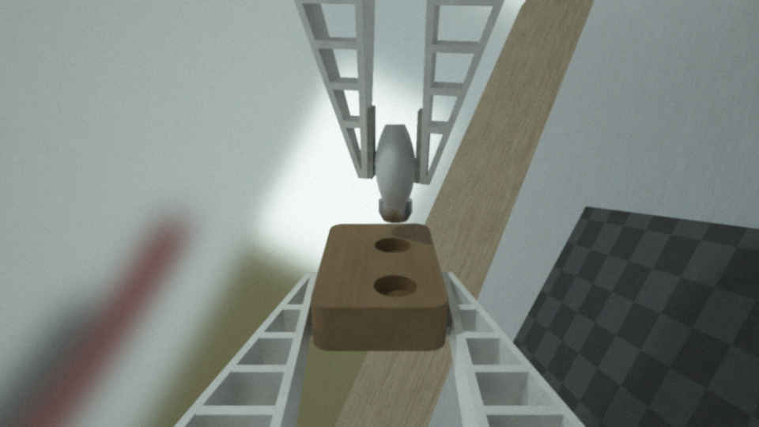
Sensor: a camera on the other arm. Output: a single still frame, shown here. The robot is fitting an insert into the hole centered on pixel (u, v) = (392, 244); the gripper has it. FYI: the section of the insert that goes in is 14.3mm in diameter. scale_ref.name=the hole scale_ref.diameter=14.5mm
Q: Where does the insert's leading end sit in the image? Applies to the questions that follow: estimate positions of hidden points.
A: [395, 219]

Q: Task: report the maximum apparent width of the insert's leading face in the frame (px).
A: 25

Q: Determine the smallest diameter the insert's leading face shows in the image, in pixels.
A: 6

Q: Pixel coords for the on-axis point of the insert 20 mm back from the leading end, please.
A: [395, 172]

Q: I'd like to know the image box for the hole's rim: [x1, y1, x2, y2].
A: [374, 237, 410, 252]

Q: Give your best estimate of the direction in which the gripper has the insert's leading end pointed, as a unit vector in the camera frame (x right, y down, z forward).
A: [0.01, 0.97, 0.23]

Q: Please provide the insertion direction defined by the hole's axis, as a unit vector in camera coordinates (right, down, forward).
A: [0.00, 0.94, 0.35]

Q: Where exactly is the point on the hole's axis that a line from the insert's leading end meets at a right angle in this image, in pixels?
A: [393, 231]

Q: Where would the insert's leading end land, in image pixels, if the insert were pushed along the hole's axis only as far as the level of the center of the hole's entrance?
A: [395, 232]

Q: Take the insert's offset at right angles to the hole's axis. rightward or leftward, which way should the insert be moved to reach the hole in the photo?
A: leftward

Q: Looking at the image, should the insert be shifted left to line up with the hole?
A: Yes

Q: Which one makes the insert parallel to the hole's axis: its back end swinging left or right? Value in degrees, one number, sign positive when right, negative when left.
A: 1

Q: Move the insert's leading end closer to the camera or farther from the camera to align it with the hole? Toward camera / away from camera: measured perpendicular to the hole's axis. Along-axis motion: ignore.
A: closer

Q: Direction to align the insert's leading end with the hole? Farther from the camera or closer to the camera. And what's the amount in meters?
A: 0.012 m closer

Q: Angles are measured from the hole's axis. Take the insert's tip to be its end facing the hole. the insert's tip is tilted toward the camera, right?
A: yes

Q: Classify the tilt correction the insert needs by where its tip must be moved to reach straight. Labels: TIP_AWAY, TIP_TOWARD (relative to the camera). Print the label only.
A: TIP_AWAY

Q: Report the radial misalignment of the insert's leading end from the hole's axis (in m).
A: 0.012
